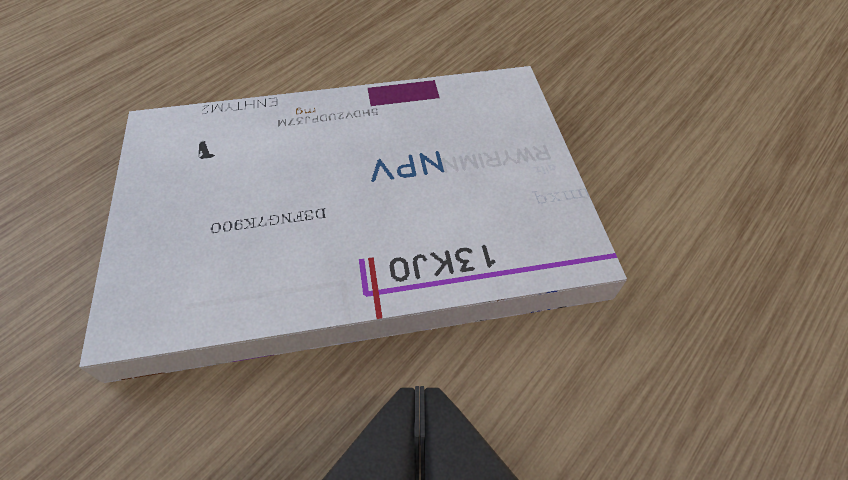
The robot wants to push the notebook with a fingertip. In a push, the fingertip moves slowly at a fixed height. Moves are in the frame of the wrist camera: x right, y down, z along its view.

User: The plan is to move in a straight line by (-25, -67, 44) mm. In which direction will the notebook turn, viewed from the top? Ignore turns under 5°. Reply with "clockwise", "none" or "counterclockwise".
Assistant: none

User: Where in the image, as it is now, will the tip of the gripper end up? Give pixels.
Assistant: (348, 178)

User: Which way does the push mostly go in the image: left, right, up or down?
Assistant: up

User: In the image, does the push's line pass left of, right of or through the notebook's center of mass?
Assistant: Through it

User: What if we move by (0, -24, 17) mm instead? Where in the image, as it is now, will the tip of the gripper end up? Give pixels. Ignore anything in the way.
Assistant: (420, 311)
